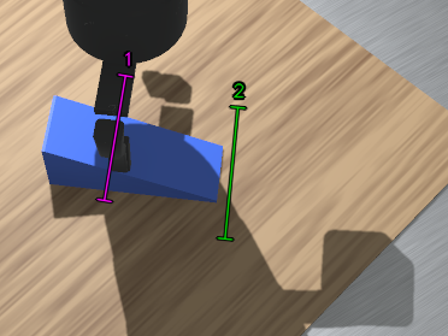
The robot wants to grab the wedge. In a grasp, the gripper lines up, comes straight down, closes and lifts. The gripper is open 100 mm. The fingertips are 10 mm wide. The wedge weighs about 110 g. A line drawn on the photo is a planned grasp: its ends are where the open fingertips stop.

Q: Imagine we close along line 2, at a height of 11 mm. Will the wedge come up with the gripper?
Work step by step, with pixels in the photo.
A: Open fingertips: (225, 238) and (237, 107)
Way in: clear.
Between the pads: nothing. They close 23 mm to the side of it.
Answer: No.
